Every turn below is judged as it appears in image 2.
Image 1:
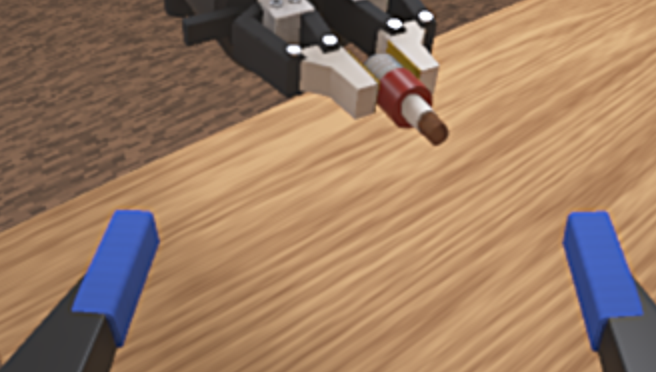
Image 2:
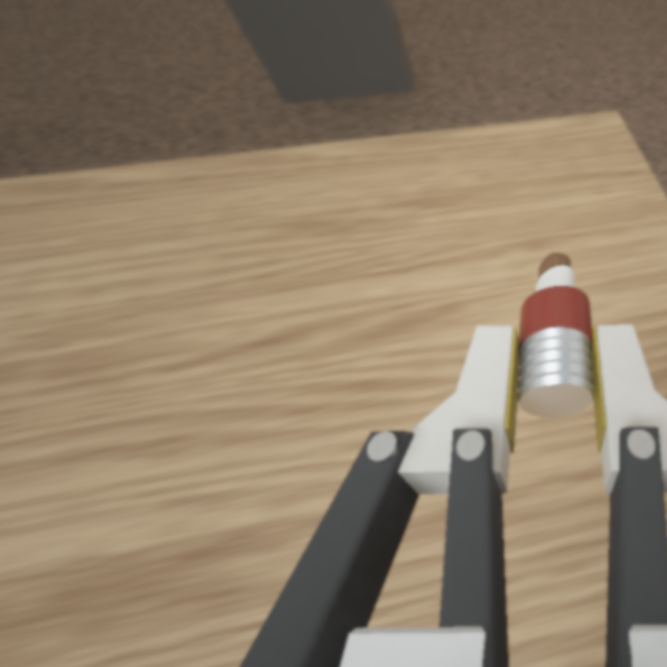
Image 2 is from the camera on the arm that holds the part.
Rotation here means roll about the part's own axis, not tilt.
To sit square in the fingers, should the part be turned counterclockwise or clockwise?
Counterclockwise

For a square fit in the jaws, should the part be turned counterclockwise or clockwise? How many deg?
30.0° counterclockwise
